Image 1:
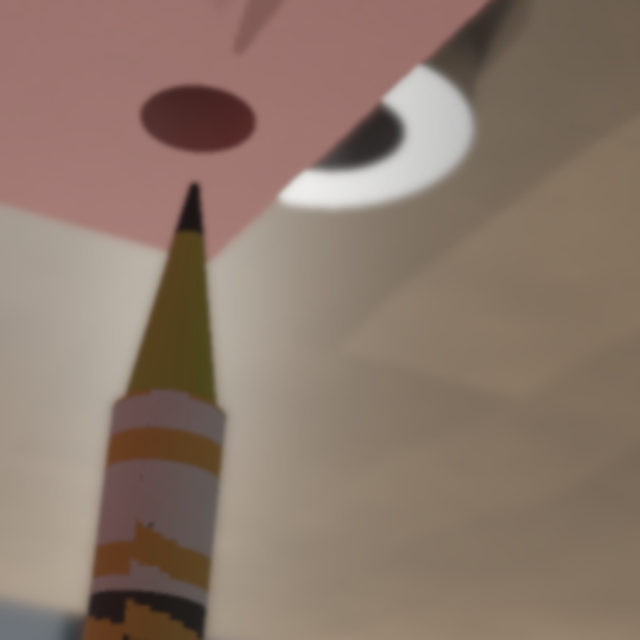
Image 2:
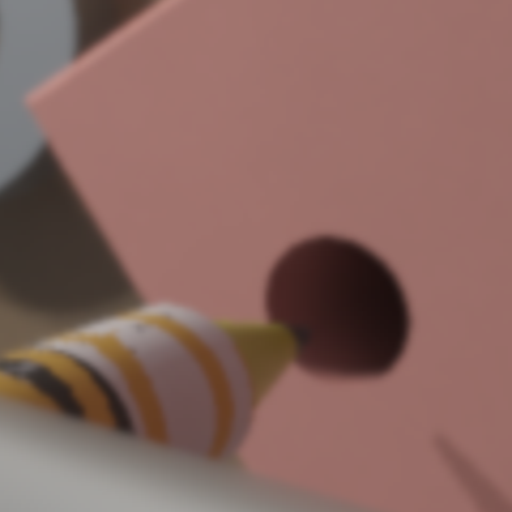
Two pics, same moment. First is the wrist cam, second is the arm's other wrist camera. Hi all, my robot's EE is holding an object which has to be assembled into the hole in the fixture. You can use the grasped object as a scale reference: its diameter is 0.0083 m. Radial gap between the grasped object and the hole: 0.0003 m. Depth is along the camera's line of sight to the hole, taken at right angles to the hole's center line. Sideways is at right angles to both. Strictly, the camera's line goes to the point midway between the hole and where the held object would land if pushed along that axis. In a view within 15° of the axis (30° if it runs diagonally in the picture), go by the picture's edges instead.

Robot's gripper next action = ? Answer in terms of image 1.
Shift the object 0.06 cm away from the camera. Then slide it straight in.
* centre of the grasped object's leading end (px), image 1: [194, 184]
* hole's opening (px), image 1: [197, 120]
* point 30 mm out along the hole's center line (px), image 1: [145, 494]
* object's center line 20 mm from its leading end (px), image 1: [166, 434]
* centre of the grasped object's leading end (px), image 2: [305, 334]
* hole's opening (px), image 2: [336, 310]
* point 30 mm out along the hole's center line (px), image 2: [119, 373]
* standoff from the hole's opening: 0.58 cm
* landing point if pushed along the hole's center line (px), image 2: [340, 323]
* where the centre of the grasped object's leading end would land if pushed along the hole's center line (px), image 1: [204, 116]

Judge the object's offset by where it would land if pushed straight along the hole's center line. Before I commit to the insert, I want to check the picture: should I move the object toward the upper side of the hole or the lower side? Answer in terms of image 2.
Move it toward the upper side in the picture.

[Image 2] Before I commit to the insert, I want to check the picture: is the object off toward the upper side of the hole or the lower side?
It's off toward the lower side in the picture.
